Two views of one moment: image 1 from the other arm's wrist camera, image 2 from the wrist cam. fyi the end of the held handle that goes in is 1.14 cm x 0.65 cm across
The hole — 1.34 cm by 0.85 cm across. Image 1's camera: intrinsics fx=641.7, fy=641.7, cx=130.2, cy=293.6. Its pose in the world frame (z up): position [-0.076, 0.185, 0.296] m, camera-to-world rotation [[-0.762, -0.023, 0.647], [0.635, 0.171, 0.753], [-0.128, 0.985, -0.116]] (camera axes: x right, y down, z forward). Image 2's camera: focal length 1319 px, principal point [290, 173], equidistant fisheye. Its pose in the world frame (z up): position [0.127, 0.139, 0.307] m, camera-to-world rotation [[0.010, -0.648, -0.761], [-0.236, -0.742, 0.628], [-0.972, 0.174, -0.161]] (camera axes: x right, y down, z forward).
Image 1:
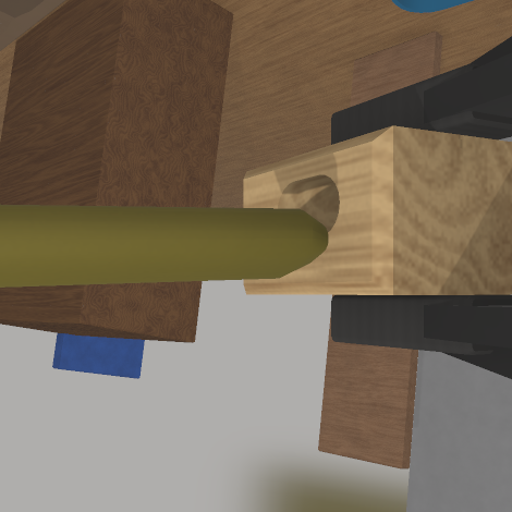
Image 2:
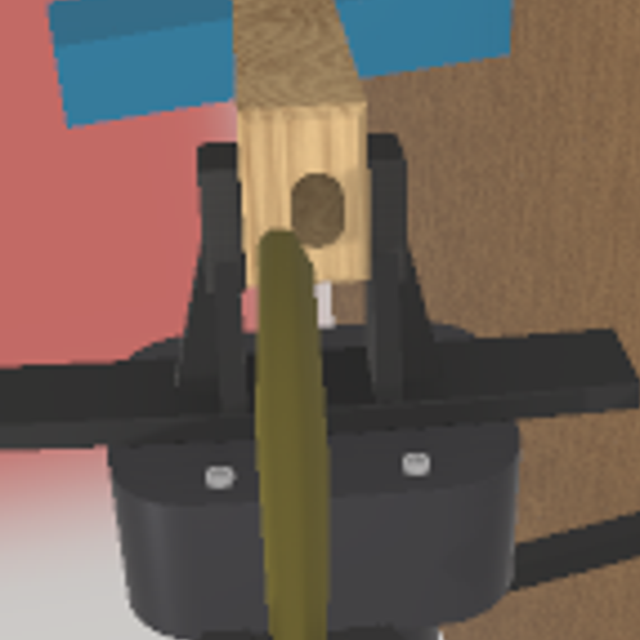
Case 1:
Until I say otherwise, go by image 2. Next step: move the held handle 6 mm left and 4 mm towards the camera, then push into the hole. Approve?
No. That move goes the wrong way. Swing the held handle's rear end 2 degrees away from the camera, pivoting on its leading end. Twist it 25 degrees clockwise, as seen from its rear end. Move the held handle 6 mm right and 4 mm towards the camera. Then slide it straight in.
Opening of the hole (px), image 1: [306, 208]
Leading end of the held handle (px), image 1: [312, 244]
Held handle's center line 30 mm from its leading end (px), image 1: [92, 246]
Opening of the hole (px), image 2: [317, 211]
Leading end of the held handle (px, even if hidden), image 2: [286, 248]
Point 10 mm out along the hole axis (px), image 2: [322, 238]
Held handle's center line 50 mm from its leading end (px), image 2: [291, 413]
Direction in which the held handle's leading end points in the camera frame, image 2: [-0.02, -0.36, 0.93]
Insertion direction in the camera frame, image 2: [-0.05, -0.39, 0.92]
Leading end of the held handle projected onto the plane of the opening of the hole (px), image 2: [285, 240]
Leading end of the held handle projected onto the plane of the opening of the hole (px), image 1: [330, 245]
